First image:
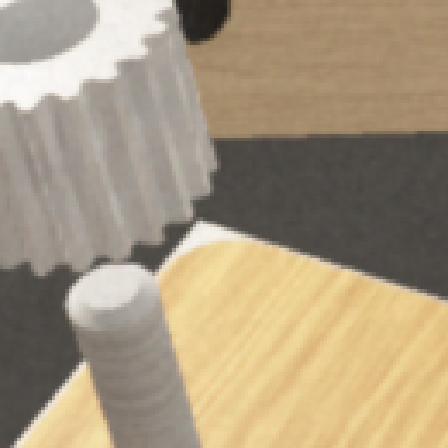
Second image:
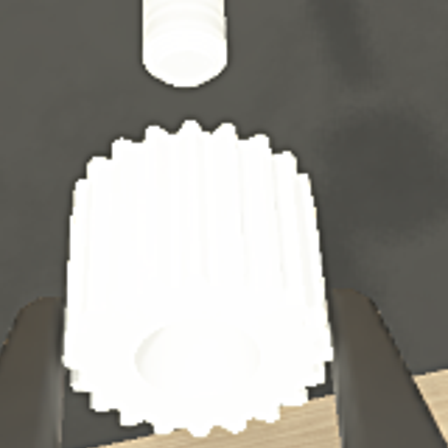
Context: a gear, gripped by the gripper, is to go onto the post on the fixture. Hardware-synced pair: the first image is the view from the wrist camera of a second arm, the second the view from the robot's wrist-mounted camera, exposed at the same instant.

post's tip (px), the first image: (109, 286)
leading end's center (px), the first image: (86, 188)
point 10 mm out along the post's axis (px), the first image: (88, 214)
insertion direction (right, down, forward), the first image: [0.16, 0.68, 0.71]
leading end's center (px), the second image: (193, 206)
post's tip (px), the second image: (185, 68)
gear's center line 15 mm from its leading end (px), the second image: (196, 330)
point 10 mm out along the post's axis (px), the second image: (187, 142)
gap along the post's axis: 15.8 mm
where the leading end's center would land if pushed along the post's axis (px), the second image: (189, 86)
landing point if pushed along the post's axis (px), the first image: (121, 304)
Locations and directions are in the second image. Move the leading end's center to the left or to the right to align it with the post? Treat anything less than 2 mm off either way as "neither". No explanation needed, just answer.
neither
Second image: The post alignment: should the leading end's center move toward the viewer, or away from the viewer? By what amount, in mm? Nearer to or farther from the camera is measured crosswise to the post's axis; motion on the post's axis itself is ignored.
toward, 3.0 mm
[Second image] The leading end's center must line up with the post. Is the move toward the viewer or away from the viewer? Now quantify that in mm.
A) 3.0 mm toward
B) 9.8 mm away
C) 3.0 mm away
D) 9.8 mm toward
A
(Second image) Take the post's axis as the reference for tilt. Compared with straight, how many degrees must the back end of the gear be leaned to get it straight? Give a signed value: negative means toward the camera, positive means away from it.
+6°
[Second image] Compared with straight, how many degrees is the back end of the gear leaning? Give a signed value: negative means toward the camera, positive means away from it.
-6°
